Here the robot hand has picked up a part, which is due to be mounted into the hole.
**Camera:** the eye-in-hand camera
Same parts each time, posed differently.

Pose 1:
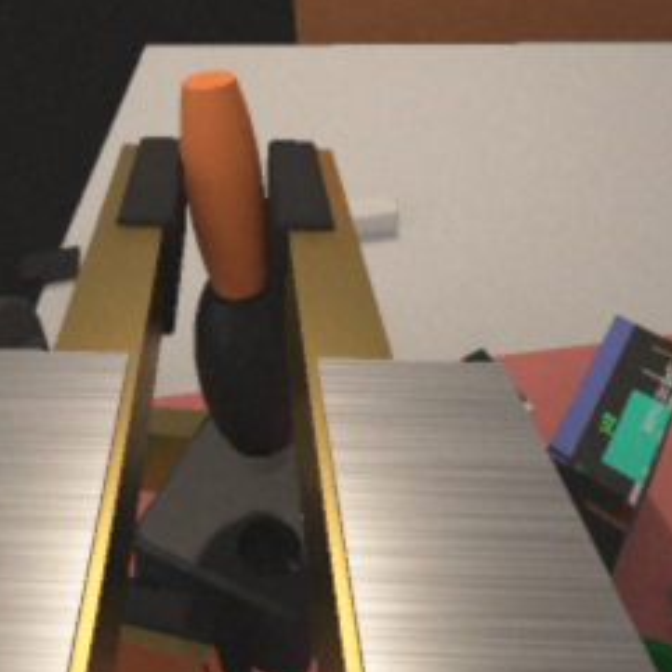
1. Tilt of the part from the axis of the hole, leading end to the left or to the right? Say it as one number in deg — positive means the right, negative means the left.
9

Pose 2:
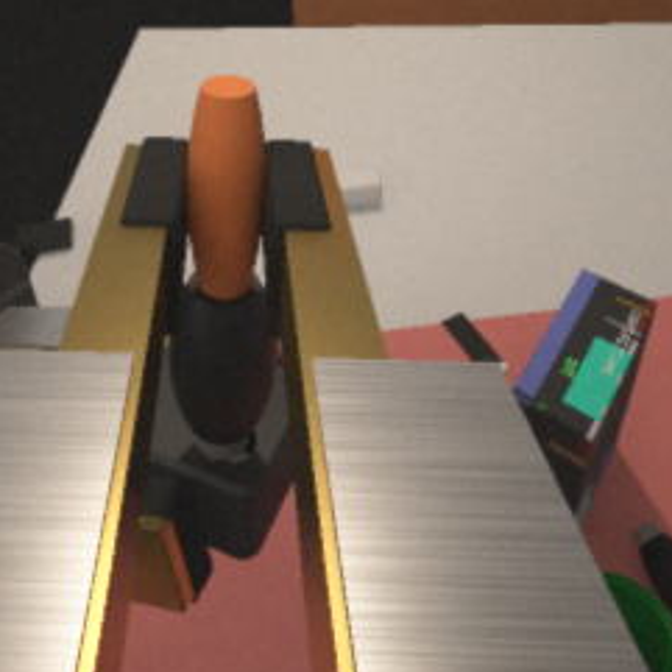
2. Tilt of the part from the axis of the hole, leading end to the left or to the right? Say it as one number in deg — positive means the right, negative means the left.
0

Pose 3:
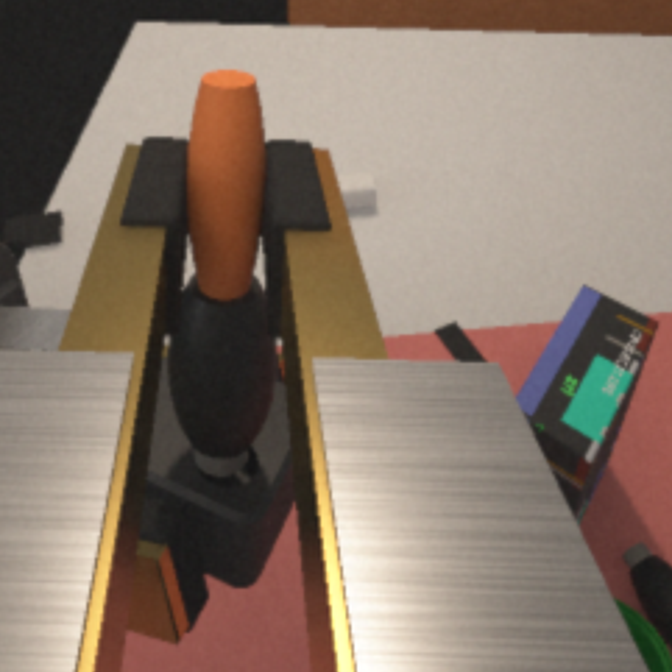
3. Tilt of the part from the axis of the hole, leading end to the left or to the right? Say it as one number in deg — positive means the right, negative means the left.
2

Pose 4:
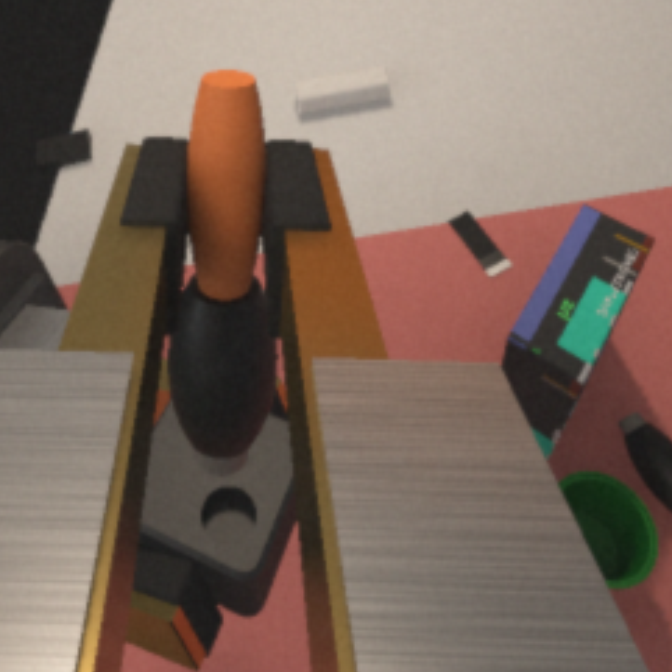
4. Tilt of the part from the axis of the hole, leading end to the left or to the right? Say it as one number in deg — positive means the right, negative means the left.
-5

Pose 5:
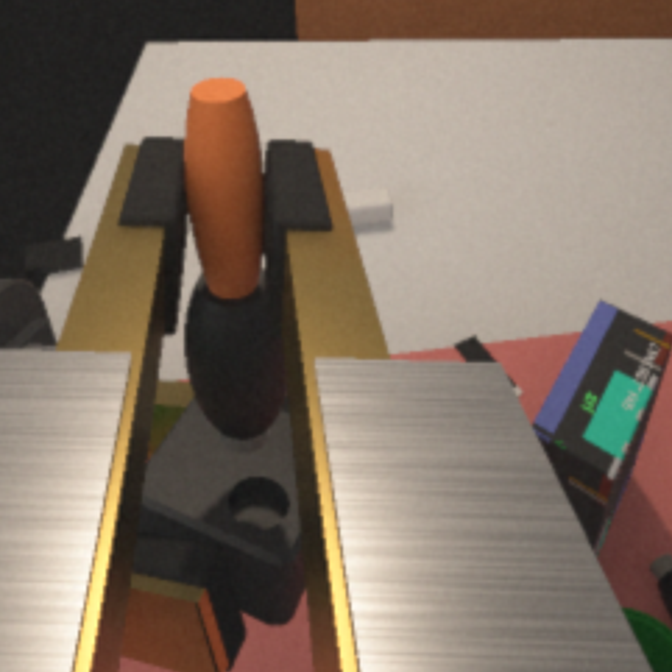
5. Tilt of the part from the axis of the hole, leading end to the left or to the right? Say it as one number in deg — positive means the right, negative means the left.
4

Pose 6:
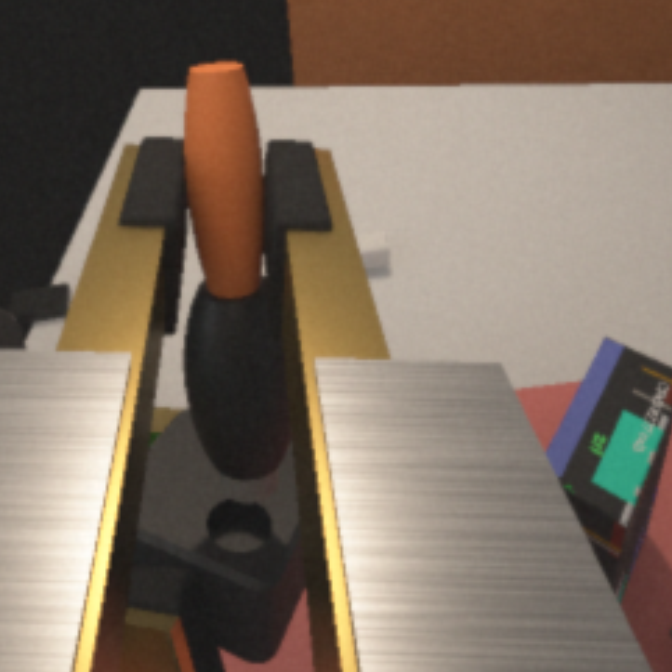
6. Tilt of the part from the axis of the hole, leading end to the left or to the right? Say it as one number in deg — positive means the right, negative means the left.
6

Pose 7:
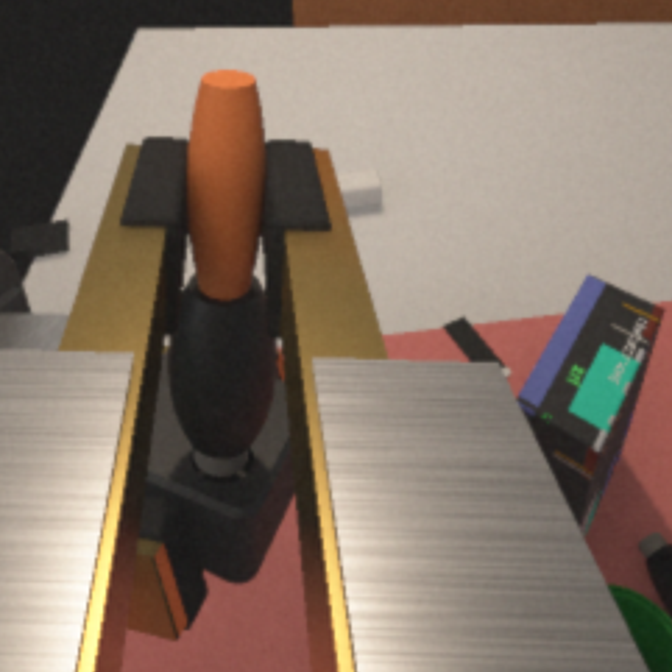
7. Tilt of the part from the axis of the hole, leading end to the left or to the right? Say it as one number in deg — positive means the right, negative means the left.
0

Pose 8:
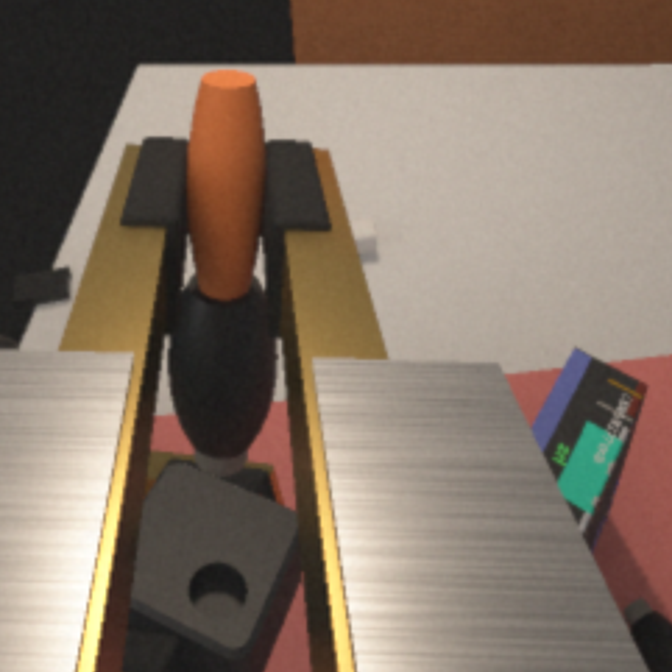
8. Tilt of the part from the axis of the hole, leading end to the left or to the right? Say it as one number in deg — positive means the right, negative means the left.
0
